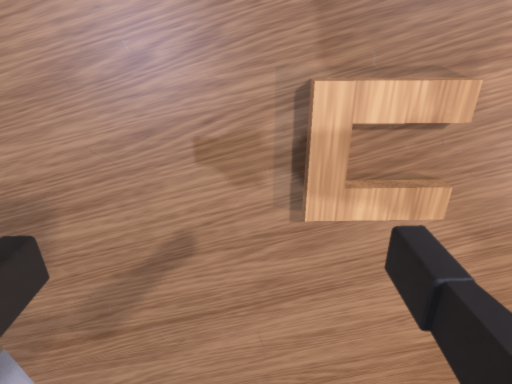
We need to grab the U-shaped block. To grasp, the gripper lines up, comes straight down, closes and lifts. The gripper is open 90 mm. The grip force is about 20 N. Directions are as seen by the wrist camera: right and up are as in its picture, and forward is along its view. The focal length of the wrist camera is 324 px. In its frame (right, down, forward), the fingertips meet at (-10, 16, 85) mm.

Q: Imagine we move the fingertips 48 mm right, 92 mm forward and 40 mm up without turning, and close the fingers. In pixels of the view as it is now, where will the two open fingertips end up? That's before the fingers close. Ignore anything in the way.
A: (241, 149) and (405, 145)

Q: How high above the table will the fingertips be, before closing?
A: 3 mm

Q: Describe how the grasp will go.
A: It's held firmly, and lifts cleanly.
